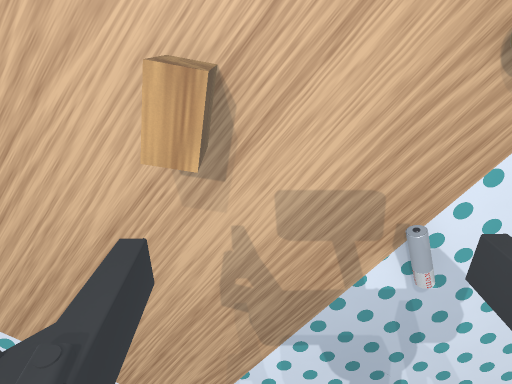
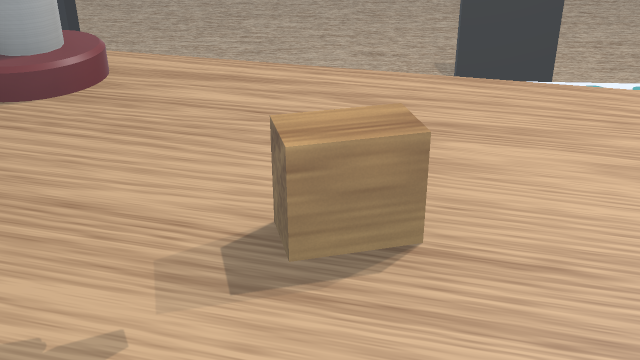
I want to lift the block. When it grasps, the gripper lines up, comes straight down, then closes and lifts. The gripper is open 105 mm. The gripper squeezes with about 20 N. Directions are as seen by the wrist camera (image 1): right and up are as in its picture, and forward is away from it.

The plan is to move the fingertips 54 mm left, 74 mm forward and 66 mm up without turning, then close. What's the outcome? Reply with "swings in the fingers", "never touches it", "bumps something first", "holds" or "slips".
holds
